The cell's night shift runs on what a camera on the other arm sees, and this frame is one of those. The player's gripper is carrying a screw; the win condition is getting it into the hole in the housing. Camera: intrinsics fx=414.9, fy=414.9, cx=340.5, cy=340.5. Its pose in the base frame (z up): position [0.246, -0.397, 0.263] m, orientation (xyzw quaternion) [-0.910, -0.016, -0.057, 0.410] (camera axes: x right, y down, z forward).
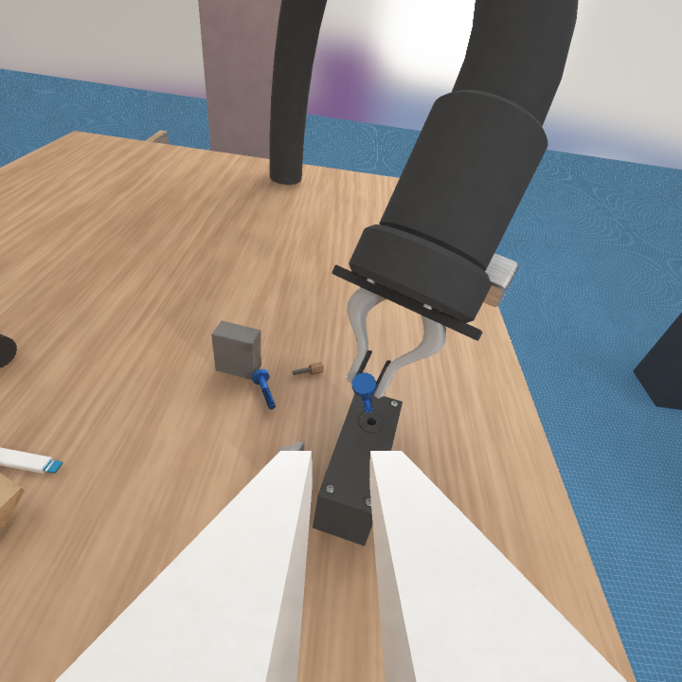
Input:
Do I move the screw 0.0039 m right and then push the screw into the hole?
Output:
Not yet. Tilt the screw's top 10° right and 18° farther from the camera, pivoting on its tip. Then make that move, and push it straight in.
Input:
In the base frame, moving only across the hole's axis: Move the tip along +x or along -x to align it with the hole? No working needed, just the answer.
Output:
+x
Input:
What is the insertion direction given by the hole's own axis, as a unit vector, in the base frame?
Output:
[0.00, 0.00, -1.00]
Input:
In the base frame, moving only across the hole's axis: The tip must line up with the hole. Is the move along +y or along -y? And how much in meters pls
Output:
0.0015 m -y
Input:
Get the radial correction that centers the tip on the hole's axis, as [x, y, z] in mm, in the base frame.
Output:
[3.7, -1.5, 0.0]
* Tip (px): (368, 409)
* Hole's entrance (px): (371, 421)
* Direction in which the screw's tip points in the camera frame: [0.13, 0.56, 0.82]
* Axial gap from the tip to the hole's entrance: 0.0110 m
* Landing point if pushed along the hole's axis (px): (365, 419)
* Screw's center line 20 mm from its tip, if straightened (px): (373, 388)
